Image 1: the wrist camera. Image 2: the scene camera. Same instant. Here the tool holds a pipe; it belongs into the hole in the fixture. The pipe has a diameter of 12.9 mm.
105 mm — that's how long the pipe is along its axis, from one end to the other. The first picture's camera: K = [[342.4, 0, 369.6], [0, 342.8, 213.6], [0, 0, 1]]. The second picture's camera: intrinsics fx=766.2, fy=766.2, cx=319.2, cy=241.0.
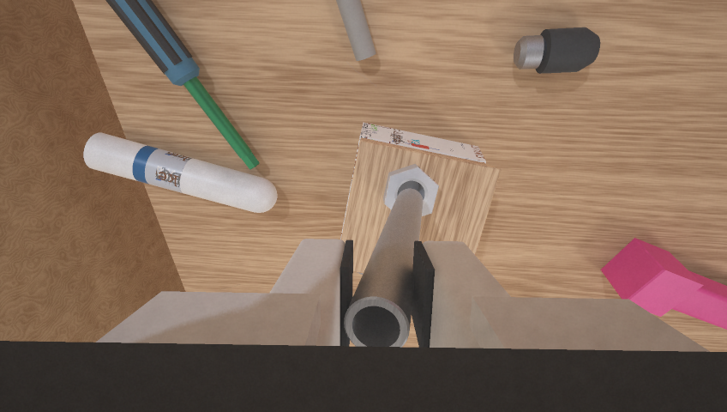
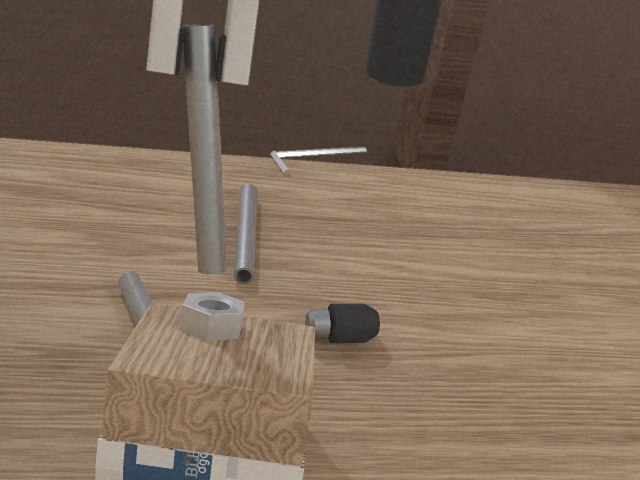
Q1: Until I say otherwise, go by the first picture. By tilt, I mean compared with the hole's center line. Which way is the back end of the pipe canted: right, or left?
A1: It's canted left.
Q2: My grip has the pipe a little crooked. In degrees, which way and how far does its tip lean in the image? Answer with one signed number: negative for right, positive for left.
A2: -9.8°
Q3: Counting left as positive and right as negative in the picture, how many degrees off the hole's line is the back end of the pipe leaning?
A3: 9.8°
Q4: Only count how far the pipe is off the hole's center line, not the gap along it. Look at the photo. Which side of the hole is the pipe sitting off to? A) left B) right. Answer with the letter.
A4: A
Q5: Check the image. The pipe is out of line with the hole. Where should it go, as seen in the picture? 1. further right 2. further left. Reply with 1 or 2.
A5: 1
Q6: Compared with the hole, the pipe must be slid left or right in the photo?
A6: Right
